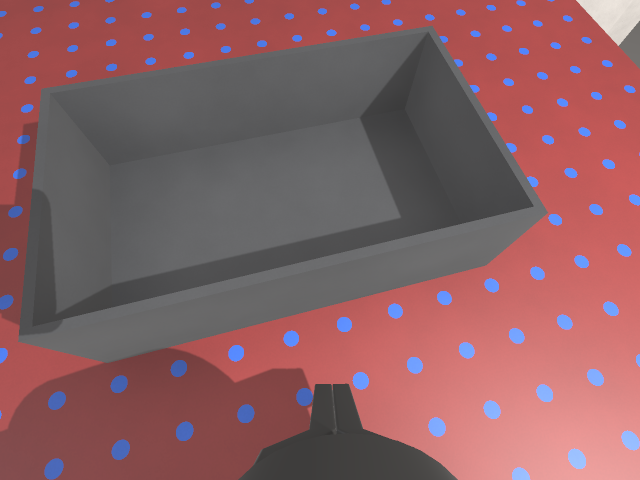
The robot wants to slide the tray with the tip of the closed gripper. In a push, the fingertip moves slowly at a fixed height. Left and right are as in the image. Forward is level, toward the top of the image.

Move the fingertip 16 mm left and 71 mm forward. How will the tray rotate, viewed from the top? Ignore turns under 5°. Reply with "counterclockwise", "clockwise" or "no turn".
no turn

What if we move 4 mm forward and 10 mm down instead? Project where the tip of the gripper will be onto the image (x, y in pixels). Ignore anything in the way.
[330, 392]
